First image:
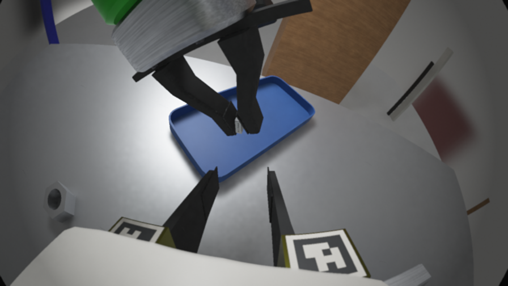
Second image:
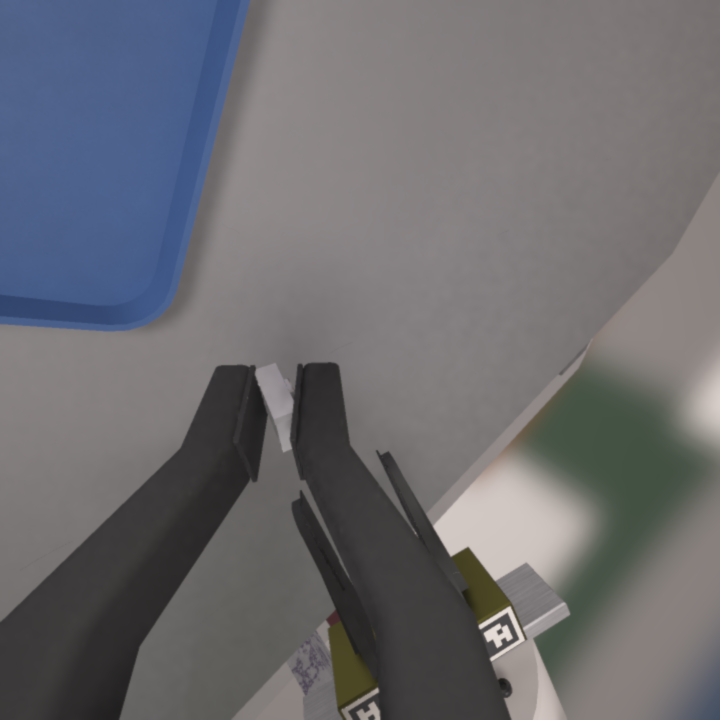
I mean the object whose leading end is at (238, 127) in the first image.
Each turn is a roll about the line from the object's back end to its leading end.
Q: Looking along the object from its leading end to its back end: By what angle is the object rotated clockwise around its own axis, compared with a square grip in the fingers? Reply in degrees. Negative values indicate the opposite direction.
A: 25
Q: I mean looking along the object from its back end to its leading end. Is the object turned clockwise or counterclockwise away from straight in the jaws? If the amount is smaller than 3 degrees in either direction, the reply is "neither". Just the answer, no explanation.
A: Counterclockwise
